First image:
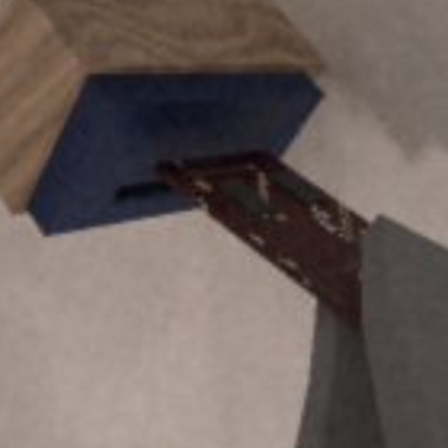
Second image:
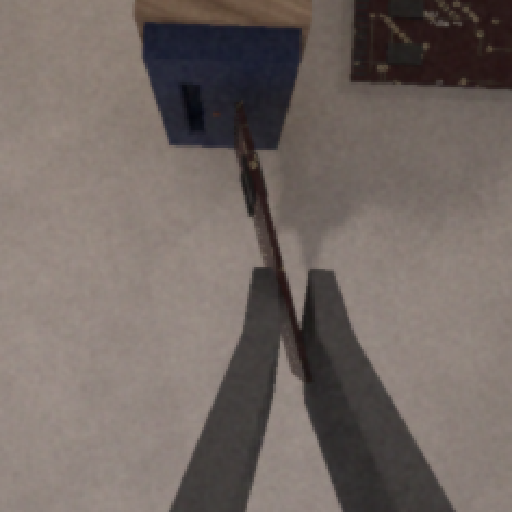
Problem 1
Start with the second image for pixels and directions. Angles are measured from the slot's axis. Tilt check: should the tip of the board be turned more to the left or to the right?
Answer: right
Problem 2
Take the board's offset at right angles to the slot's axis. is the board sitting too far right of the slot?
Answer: yes
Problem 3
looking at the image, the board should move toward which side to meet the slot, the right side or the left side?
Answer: the left side
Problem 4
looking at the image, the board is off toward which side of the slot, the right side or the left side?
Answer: the right side
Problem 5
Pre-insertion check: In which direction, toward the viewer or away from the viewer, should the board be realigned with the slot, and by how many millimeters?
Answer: Away from the viewer, 1.6 mm
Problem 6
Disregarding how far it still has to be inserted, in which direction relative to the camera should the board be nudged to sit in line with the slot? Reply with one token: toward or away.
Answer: away
